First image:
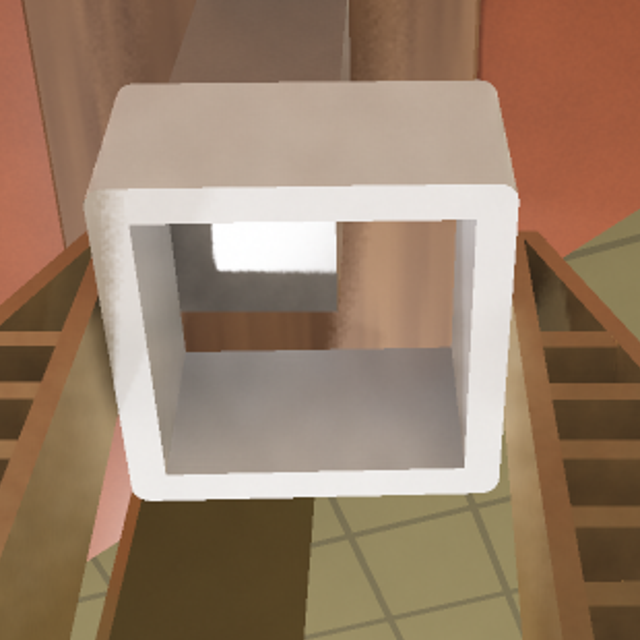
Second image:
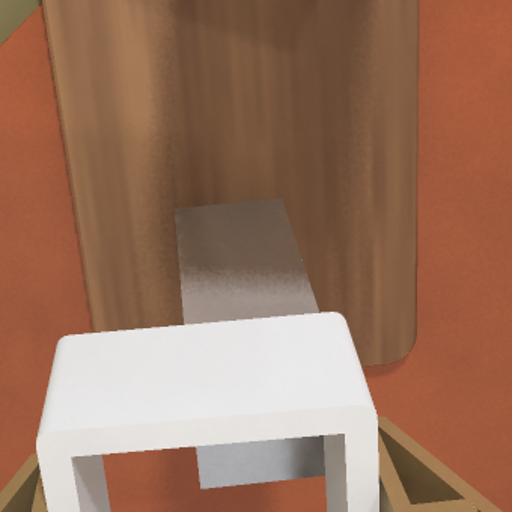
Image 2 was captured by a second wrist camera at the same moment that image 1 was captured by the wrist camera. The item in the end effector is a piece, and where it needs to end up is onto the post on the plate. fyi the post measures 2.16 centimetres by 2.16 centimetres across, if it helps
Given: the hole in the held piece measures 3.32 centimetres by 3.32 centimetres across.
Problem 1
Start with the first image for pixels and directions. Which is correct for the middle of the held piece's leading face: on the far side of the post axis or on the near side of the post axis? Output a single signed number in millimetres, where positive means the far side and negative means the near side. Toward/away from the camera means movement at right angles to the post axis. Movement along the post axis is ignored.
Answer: -2.0
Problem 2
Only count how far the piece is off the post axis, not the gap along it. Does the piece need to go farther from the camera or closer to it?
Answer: Farther from the camera, by 2.0 mm.
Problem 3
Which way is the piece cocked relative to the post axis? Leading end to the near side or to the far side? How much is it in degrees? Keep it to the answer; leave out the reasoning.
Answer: 2 deg to the near side
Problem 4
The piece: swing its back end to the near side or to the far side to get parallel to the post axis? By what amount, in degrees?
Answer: 2 deg to the near side
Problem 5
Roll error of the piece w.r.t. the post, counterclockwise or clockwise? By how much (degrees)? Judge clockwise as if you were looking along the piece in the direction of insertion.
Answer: 0 deg
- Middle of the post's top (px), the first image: (244, 237)
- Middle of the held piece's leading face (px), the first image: (314, 239)
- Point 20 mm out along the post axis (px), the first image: (226, 338)
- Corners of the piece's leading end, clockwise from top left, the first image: (114, 82), (498, 78), (481, 370), (157, 377)
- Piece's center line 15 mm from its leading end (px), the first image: (311, 318)
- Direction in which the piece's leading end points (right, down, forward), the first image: [-0.04, -0.60, 0.80]
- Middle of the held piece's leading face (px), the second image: (211, 441)
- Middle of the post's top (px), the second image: (265, 425)
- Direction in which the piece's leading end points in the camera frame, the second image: [-0.01, -0.36, 0.93]
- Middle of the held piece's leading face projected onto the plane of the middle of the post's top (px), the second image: (211, 435)
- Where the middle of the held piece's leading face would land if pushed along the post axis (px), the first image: (314, 233)
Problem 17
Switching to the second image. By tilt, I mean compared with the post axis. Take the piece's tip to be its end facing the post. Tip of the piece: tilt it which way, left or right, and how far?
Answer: 2° to the left
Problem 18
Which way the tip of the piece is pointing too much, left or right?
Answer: It points too much to the right.
